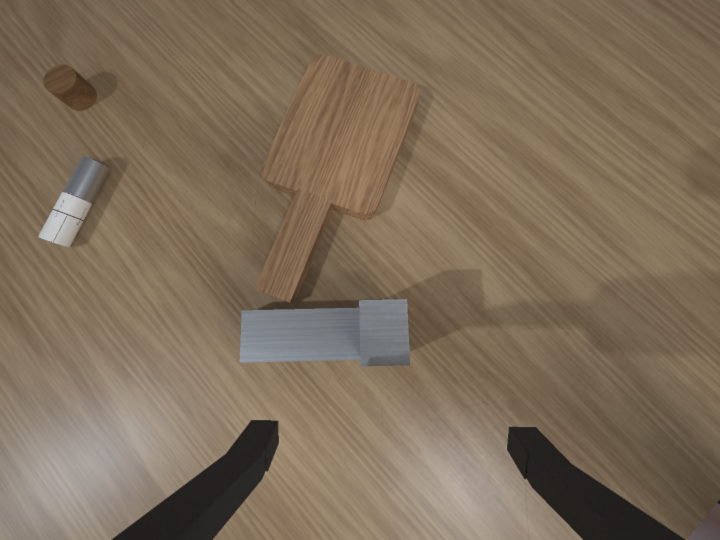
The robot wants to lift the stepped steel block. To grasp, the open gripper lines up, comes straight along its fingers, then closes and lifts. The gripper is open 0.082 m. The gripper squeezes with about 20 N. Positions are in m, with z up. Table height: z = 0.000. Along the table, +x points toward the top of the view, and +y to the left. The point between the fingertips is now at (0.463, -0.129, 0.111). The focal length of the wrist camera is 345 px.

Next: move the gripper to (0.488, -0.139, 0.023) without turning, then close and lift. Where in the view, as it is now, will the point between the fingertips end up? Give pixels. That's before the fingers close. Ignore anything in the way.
(398, 351)

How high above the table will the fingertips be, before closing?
0.023 m

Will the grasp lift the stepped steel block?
Yes

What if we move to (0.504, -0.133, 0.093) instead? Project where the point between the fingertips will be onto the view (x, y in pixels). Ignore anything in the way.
(397, 321)

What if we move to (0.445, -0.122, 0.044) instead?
(372, 435)
